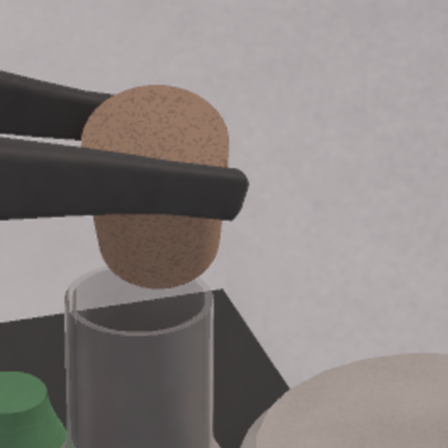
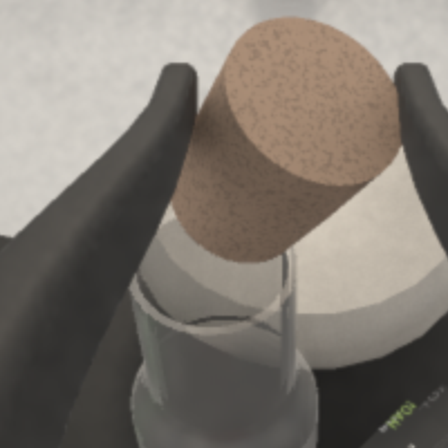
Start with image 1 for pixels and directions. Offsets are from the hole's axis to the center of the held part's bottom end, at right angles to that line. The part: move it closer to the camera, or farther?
Farther
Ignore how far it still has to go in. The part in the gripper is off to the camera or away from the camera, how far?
To the camera, 3.8 mm.
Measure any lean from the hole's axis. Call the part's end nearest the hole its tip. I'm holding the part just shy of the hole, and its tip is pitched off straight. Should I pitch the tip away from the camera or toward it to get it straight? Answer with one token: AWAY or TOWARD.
TOWARD
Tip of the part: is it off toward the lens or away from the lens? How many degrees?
Away from the lens, 27°
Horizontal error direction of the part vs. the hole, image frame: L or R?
R
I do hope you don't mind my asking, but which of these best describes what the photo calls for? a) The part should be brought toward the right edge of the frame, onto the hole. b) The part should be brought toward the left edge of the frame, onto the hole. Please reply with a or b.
b
